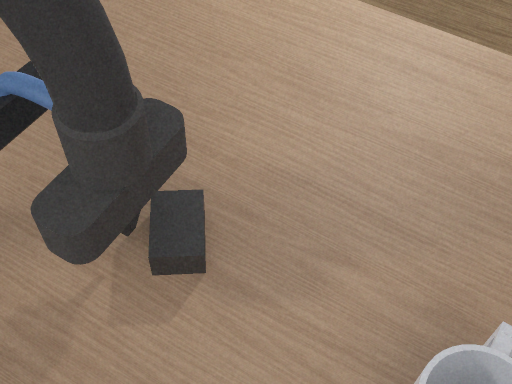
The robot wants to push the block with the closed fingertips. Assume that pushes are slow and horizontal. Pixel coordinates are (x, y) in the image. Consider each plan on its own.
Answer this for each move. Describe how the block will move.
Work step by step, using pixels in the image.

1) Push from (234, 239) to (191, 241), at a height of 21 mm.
Center of mass: (178, 231)
Looking along the push, its line passes 14 mm left of the center of mass.
Pushing on the left turns it clockwise.
Answer: It slides, and turns clockwise by about 20° (seen from above).

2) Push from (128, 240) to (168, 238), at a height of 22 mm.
Center of mass: (178, 231)
Looking along the push, its line passes 12 mm right of the center of mass.
Pushing on the right turns it counterclockwise.
Answer: It slides, and turns counterclockwise by about 20° (seen from above).

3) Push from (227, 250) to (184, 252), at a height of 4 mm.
Center of mass: (178, 231)
Looking along the push, its line passes 13 mm left of the center of mass.
Pushing on the left turns it clockwise.
Answer: It slides, and turns clockwise by about 35° (seen from above).

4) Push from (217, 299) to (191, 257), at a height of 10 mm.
Center of mass: (178, 231)
Looking along the push, its line passes 2 mm left of the center of mass.
That leaves almost no lever to turn it.
Answer: It slides along with almost no turn.

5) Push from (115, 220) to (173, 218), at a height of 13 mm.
Center of mass: (178, 231)
Looking along the push, its line passes 13 mm left of the center of mass.
Pushing on the left turns it clockwise.
Answer: It slides, and turns clockwise by about 30° (seen from above).
